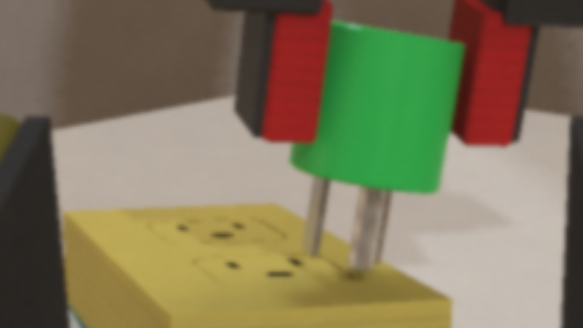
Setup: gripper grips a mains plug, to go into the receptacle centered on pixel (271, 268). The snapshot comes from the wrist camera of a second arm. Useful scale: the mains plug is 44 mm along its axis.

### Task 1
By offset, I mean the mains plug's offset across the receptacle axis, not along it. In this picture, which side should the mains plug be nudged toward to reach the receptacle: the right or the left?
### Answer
It should be nudged toward the left.

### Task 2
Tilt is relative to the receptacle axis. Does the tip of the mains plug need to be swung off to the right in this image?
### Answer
Yes.

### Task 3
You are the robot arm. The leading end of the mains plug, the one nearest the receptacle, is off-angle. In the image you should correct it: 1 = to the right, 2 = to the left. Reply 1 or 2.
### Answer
1

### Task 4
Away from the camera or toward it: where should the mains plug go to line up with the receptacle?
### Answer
Away from it

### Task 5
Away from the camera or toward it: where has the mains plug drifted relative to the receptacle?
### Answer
Toward it
